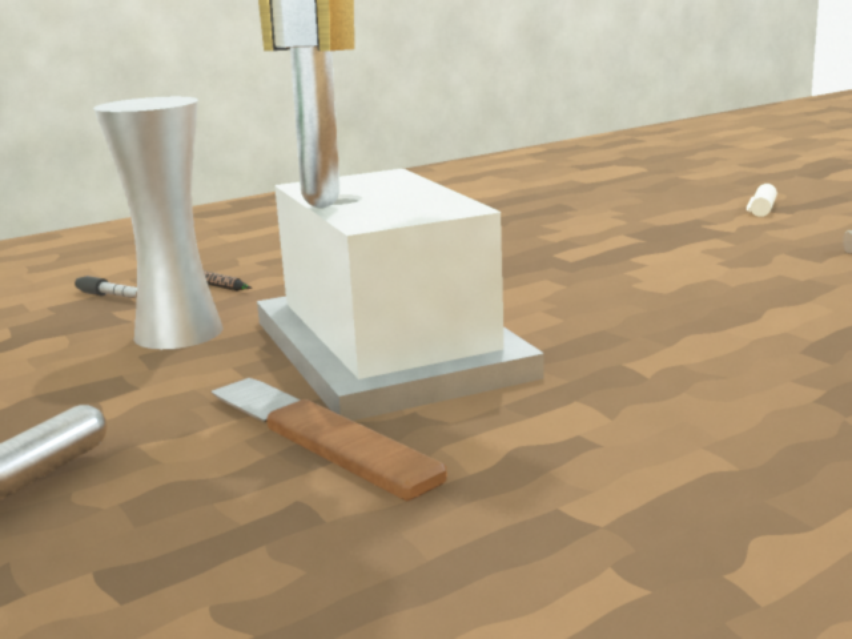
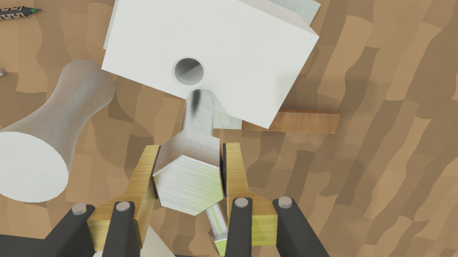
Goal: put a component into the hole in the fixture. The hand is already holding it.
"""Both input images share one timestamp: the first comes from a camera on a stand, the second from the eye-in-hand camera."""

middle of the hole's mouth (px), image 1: [339, 199]
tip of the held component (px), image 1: [321, 207]
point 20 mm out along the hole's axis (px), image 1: [336, 156]
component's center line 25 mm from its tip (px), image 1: [317, 151]
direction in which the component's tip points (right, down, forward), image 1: [0.03, 0.95, 0.30]
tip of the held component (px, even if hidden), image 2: [200, 97]
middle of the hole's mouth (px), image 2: [188, 73]
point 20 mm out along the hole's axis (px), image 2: [186, 85]
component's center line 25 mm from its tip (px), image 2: [198, 114]
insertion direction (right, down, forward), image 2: [-0.04, -0.50, 0.86]
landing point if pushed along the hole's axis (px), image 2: [200, 97]
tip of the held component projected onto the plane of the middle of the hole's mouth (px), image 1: [321, 208]
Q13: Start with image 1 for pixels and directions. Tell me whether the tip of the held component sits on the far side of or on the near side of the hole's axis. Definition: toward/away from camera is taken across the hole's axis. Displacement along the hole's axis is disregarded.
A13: near side
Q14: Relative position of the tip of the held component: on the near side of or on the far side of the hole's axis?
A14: near side
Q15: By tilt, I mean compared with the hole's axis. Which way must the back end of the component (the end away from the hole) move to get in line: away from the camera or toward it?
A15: Toward it
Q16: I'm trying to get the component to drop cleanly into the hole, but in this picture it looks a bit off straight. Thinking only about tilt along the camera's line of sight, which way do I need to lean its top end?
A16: Toward the camera
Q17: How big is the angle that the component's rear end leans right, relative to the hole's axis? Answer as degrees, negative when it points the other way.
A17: 1
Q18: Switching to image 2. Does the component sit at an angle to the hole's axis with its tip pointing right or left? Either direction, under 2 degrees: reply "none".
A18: none
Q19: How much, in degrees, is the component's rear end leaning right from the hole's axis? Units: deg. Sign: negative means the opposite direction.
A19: -1
